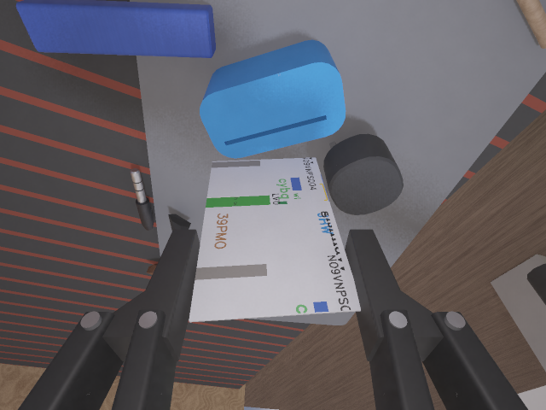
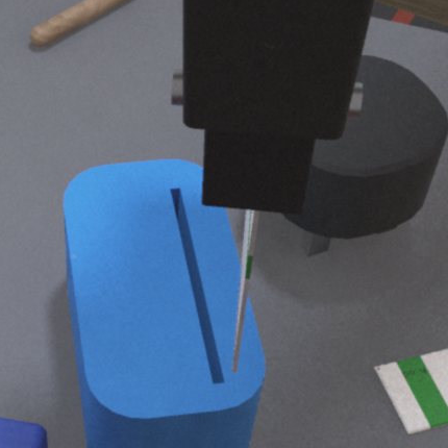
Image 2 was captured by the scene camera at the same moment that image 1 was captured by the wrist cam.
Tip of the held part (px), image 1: (264, 159)
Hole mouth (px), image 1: (274, 130)
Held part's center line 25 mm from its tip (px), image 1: (266, 190)
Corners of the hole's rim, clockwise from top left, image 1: (224, 141), (325, 115), (326, 119), (226, 145)
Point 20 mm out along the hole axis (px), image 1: (274, 152)
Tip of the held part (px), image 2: (242, 270)
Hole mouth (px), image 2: (195, 278)
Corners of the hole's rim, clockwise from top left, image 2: (170, 188), (180, 187), (224, 382), (213, 384)
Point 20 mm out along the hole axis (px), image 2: (201, 223)
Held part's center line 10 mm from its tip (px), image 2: (247, 239)
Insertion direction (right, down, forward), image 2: [0.00, 0.65, 0.76]
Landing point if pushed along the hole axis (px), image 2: (237, 302)
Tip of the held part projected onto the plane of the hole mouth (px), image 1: (264, 147)
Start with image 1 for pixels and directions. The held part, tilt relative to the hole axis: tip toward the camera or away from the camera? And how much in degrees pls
0.9° away
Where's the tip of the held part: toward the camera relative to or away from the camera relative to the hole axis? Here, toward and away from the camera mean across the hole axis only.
Away
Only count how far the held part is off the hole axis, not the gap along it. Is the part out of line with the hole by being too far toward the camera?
No
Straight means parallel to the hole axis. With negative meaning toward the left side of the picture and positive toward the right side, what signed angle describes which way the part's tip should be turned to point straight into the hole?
+3.3°
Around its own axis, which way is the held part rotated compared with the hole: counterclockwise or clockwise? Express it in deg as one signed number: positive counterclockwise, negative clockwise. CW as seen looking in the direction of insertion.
-15.9
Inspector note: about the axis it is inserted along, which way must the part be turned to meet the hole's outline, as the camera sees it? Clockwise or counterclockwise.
counterclockwise
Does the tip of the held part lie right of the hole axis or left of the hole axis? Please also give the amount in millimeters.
5.1 mm left
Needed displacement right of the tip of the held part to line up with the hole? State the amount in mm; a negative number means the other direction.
5.1
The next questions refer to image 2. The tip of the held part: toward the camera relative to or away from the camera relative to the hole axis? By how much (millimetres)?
5.0 mm toward
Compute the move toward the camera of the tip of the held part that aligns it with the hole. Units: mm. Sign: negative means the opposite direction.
-5.0
